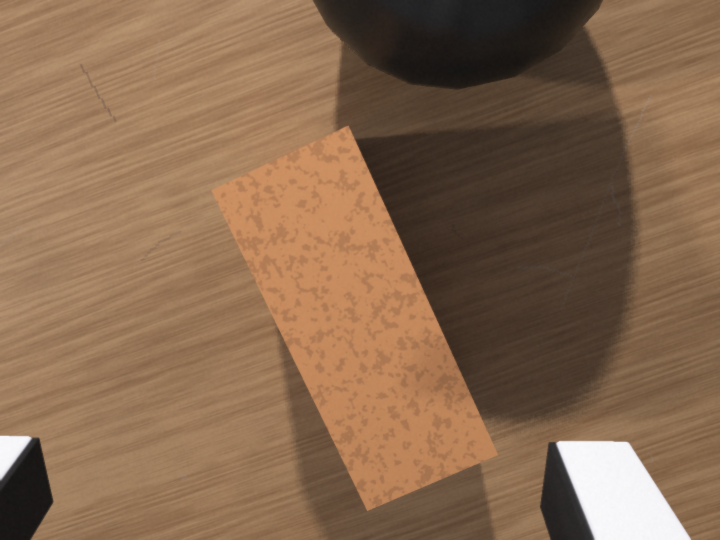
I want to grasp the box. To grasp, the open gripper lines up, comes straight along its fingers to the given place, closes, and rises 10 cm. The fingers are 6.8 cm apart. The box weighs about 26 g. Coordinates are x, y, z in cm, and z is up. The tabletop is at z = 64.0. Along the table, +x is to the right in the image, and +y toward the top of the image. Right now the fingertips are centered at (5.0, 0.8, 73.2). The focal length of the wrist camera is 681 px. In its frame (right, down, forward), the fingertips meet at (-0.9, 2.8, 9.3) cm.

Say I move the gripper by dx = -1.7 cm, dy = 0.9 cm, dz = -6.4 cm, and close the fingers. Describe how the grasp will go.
A finger hits the box on the way in.
